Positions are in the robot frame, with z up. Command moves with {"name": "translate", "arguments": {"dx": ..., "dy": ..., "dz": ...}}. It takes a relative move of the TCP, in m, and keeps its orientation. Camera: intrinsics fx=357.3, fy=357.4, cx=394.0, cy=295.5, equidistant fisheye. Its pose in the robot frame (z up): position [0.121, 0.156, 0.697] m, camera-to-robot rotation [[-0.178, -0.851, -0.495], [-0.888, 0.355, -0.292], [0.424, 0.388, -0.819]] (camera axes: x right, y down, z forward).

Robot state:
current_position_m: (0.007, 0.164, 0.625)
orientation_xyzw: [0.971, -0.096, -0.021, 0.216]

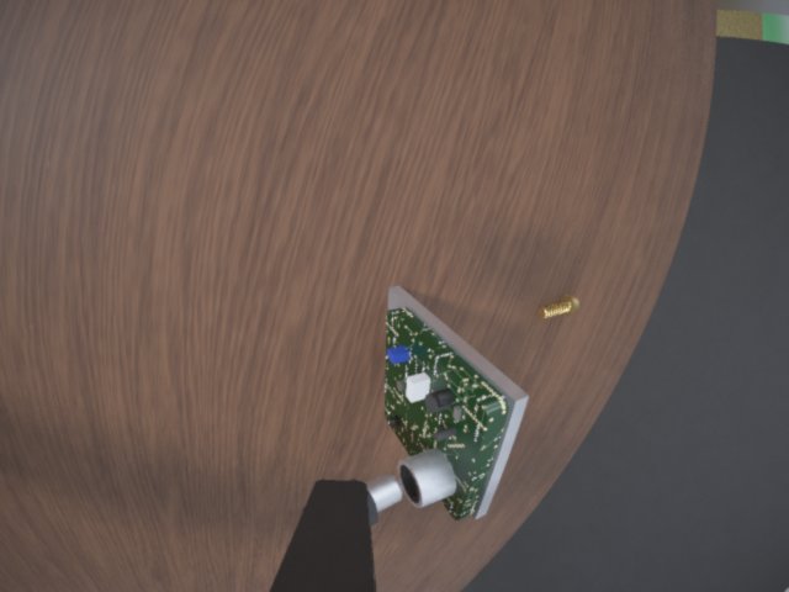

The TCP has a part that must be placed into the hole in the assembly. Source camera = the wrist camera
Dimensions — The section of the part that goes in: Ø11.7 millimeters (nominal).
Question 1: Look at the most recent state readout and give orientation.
[0.971, -0.096, -0.021, 0.216]
